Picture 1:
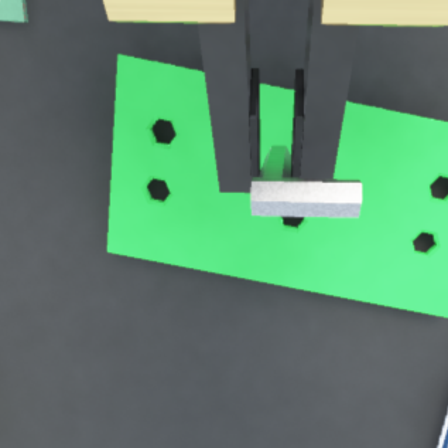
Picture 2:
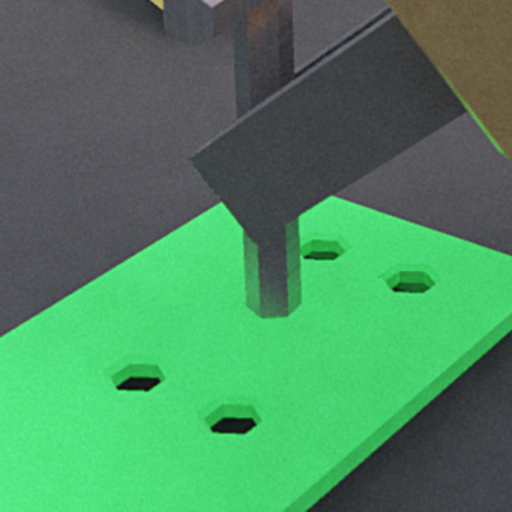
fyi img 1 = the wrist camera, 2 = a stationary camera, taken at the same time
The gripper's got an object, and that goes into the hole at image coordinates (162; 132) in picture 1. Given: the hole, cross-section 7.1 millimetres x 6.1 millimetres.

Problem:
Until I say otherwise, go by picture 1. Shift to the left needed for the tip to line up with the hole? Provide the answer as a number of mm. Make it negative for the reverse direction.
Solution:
30.2
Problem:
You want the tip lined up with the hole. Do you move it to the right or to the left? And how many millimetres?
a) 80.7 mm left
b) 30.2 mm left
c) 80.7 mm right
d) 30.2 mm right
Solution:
b
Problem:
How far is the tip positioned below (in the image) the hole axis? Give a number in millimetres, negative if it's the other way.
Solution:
4.2
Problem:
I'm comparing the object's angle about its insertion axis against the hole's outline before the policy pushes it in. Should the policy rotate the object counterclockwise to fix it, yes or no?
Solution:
No.
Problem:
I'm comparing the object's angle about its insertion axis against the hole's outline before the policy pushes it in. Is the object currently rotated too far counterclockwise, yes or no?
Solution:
Yes.
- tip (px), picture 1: (278, 157)
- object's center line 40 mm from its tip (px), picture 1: (272, 193)
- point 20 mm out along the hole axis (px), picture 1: (143, 142)
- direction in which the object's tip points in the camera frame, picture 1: [0.05, -0.45, 0.89]
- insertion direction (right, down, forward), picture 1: [0.05, -0.45, 0.89]
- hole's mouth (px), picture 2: (410, 277)
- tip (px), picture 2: (274, 307)
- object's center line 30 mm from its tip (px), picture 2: (264, 74)
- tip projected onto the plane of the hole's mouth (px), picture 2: (277, 391)
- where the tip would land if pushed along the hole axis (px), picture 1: (280, 150)
